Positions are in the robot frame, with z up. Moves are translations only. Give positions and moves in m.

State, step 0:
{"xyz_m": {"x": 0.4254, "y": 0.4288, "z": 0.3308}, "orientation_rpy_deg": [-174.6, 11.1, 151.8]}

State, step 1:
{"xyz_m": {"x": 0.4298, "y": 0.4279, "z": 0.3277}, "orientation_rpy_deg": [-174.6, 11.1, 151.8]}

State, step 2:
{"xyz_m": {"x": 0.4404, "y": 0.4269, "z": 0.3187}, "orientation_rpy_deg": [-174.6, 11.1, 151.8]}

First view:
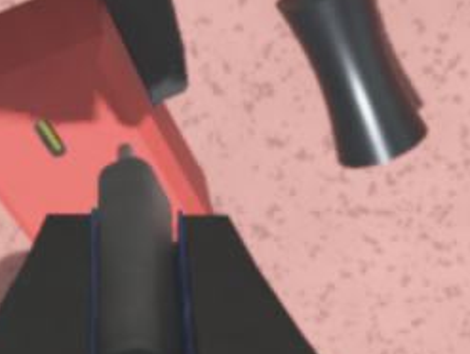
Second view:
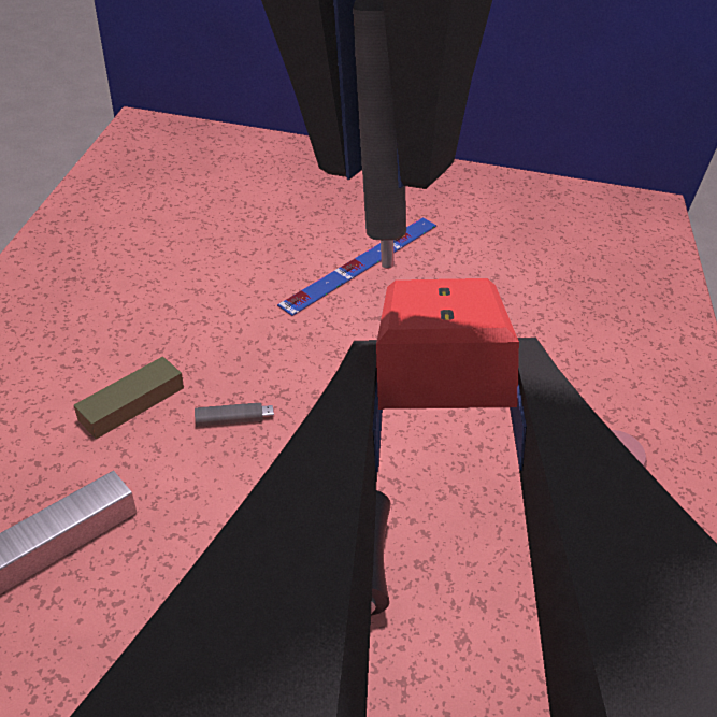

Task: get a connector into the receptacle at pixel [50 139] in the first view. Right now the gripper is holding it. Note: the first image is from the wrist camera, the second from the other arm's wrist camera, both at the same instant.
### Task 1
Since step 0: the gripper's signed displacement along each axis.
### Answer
{"x": 0.0150, "y": -0.0019, "z": -0.0121}
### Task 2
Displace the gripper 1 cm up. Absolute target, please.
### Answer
{"x": 0.4404, "y": 0.4269, "z": 0.3287}
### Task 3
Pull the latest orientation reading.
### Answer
[-174.6, 11.1, 151.8]
